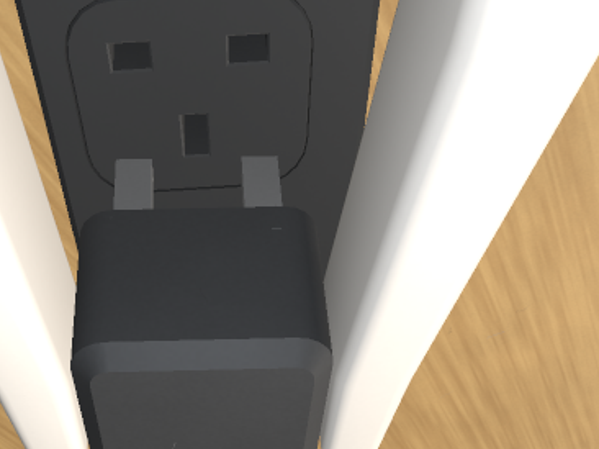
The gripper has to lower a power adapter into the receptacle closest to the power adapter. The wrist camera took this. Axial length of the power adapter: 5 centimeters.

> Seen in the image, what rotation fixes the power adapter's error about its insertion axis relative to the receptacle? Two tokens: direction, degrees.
anticlockwise 3
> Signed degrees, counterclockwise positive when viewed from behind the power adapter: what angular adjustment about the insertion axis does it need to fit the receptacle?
+3
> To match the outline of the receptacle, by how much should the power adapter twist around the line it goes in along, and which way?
Anticlockwise, 3°.
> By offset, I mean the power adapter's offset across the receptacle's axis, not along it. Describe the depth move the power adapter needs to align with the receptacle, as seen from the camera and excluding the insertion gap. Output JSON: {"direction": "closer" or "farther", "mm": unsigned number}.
{"direction": "closer", "mm": 5.5}
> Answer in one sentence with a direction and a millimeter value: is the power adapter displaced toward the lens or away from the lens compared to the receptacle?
It is displaced 5.5 mm away from the lens.
